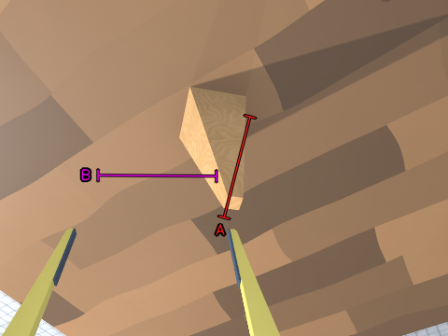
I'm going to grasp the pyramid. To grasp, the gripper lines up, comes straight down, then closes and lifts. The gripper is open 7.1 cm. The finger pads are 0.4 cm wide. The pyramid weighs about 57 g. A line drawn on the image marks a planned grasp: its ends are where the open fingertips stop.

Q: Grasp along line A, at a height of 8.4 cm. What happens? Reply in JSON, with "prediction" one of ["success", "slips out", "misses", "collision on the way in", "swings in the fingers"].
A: {"prediction": "success"}
